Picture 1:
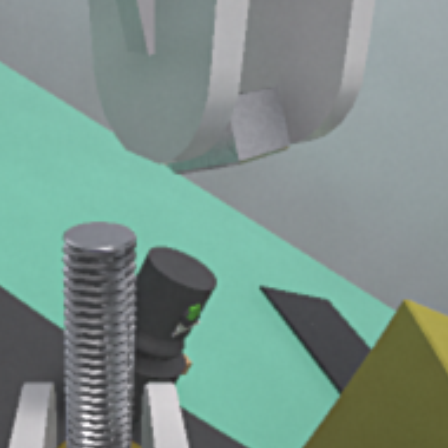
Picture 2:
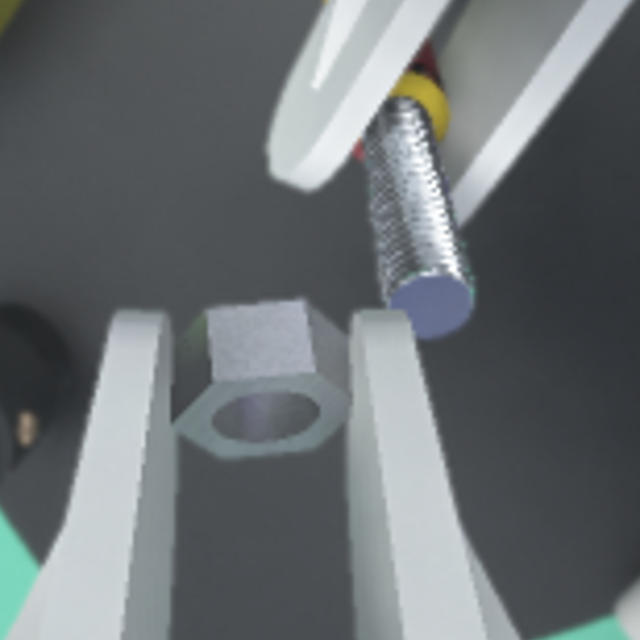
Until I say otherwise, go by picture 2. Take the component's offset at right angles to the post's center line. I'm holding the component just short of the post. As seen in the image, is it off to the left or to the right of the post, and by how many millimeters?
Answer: To the left, 10.9 mm
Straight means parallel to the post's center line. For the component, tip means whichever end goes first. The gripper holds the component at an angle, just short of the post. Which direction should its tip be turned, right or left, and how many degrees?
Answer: Right, 4 degrees
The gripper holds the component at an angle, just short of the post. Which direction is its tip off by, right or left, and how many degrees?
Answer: Left, 4 degrees
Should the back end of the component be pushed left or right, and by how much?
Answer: Left, 4°
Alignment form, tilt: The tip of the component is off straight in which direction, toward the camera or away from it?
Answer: The tip is off straight by 17° toward the camera.
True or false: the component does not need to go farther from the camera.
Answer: False
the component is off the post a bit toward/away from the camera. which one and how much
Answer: toward, 2.7 mm
